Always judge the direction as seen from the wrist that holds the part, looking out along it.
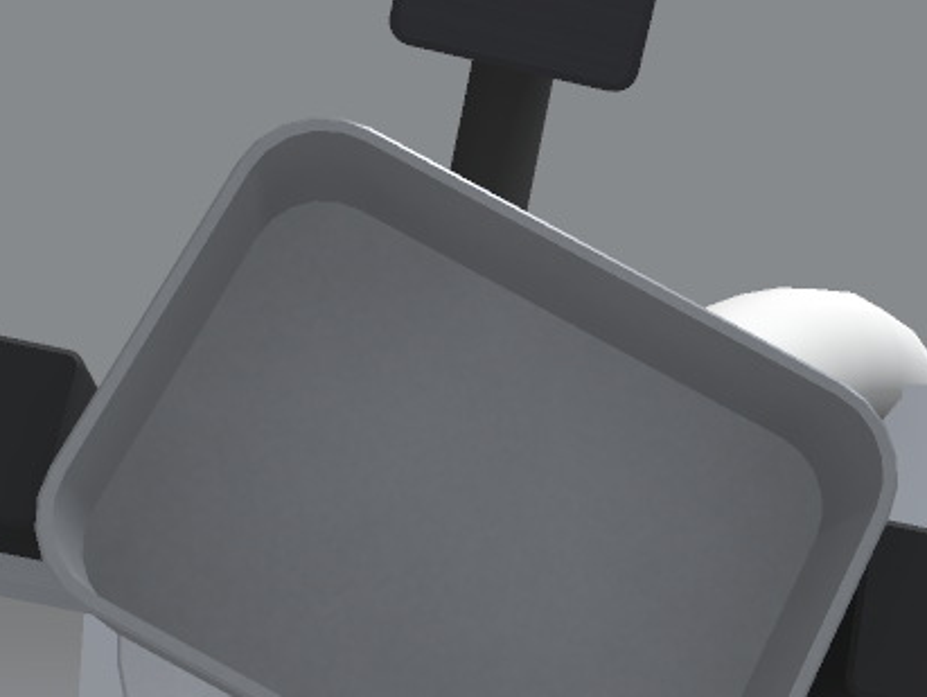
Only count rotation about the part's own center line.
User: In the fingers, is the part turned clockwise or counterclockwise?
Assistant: counterclockwise
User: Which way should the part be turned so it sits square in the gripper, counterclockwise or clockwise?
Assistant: clockwise
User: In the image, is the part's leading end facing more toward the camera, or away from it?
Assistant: toward
